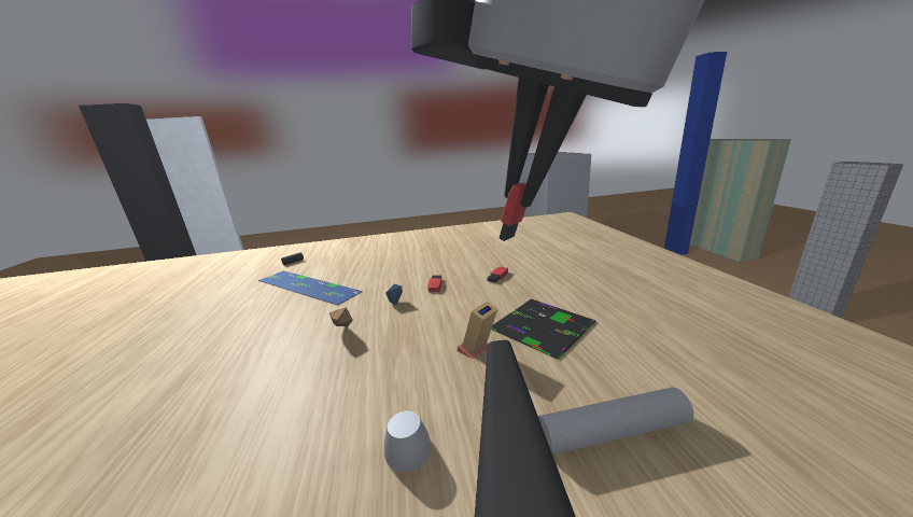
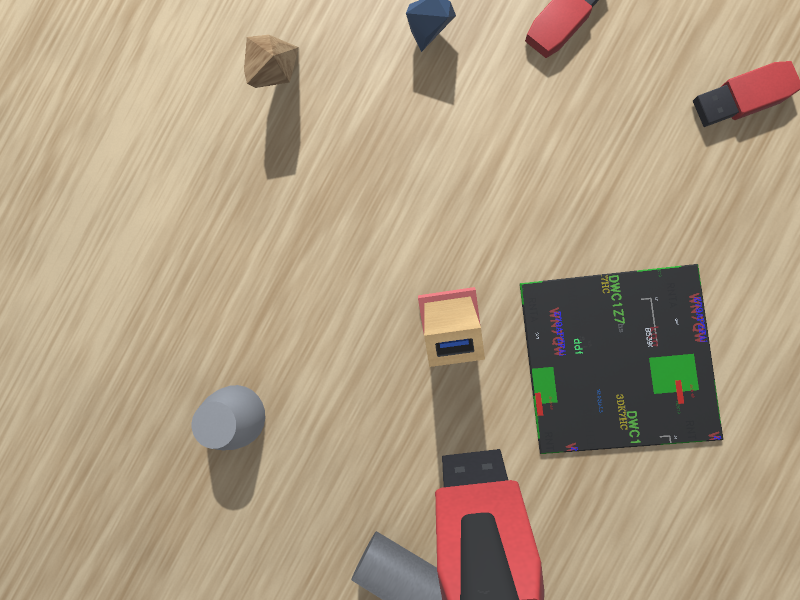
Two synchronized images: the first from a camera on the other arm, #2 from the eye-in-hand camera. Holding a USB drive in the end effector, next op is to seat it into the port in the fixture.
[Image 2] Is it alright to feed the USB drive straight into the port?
Yes. It's lined up and straight, so push it straight in.

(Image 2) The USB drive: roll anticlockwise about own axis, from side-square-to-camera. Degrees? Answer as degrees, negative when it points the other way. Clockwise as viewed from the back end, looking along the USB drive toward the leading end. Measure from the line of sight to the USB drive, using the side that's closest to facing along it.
0
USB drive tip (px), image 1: (506, 237)
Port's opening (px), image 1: (484, 310)
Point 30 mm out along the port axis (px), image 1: (494, 279)
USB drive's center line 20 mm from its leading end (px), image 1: (514, 210)
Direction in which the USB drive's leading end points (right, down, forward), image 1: [-0.17, 0.82, 0.54]
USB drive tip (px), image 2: (472, 461)
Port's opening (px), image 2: (454, 347)
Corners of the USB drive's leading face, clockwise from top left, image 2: (441, 454), (500, 448), (502, 467), (444, 473)
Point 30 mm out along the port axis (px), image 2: (460, 386)
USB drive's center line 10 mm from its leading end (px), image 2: (477, 492)
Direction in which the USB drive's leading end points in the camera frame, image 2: [0.05, -0.27, 0.96]
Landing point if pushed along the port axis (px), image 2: (454, 347)
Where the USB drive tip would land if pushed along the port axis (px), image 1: (484, 310)
